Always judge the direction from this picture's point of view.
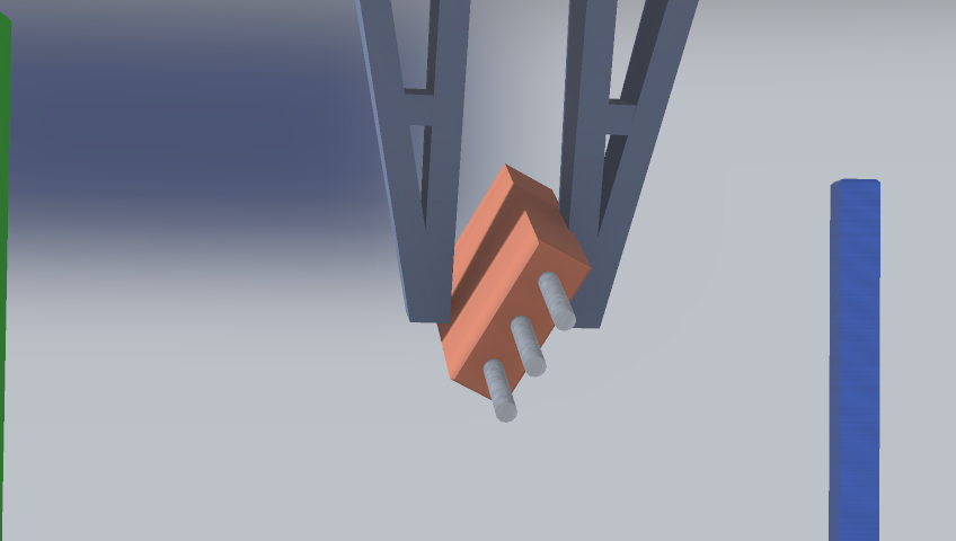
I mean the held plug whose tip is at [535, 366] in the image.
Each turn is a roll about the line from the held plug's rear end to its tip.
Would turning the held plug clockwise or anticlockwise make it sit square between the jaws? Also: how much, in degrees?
Anticlockwise, 27°

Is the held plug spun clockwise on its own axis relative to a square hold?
Yes

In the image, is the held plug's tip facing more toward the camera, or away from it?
Toward
